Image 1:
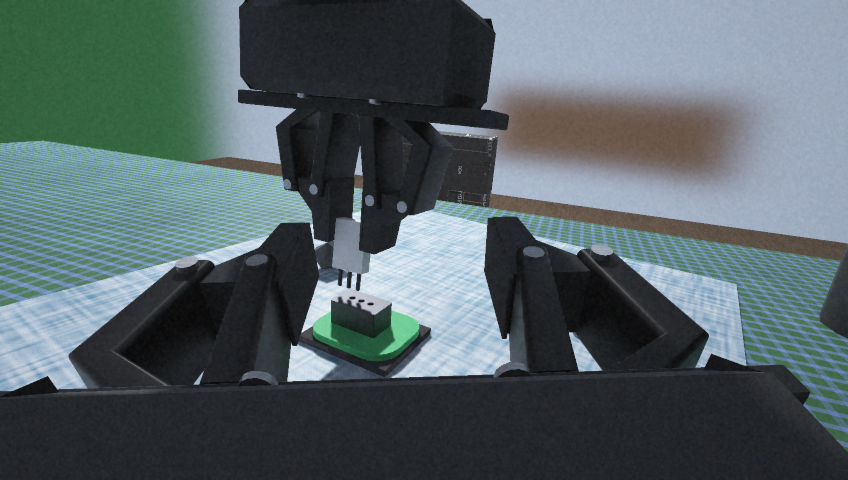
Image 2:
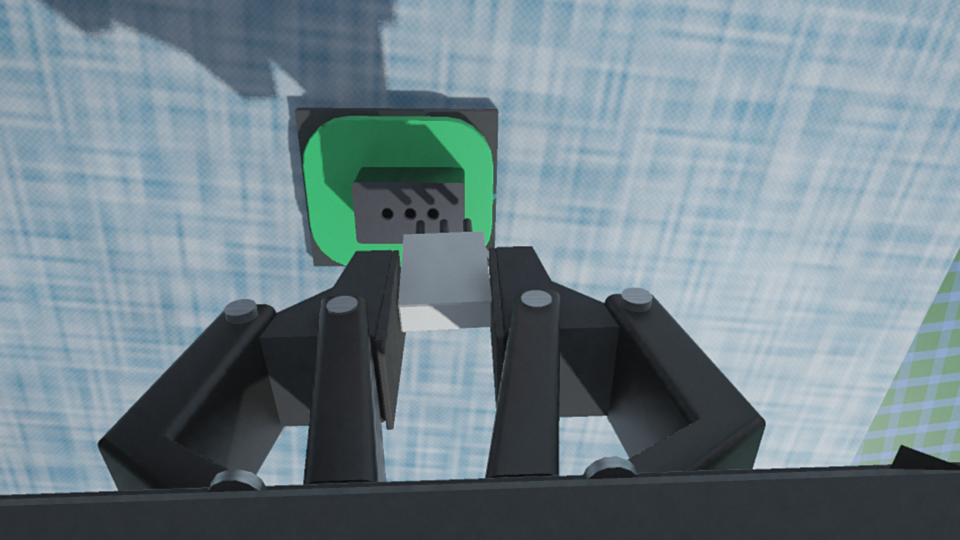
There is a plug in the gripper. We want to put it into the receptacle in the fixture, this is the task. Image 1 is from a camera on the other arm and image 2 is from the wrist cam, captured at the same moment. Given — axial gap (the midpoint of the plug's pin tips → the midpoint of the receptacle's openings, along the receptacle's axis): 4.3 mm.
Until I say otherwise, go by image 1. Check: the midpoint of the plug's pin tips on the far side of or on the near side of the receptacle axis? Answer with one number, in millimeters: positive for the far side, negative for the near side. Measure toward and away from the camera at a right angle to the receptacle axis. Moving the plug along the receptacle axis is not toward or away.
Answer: 5.0
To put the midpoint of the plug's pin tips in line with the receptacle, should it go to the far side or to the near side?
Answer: Near side
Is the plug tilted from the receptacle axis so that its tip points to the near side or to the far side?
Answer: Near side
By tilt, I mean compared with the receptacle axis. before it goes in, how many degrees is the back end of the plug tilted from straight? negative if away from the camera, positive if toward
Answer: -9°
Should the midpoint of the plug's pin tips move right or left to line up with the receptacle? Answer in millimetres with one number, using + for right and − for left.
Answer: 5.9
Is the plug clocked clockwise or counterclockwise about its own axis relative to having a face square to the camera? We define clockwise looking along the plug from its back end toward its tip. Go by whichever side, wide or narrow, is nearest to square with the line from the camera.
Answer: Clockwise
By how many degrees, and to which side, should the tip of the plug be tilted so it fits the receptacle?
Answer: 4° to the right
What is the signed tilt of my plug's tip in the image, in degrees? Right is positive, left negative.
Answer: -4°
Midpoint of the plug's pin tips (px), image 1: (348, 287)
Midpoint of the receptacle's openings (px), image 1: (361, 300)
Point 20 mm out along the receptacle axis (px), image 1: (362, 260)
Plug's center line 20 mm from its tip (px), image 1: (352, 245)
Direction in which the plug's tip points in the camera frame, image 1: [-0.12, 0.98, 0.16]
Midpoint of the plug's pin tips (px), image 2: (443, 222)
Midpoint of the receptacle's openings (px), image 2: (409, 213)
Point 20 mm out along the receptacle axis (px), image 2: (402, 250)
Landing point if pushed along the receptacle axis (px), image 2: (444, 215)
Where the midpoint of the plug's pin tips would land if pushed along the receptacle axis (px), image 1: (348, 295)
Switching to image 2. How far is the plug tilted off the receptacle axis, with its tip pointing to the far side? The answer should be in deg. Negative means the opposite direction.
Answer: -9
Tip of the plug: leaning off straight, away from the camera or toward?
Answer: Toward
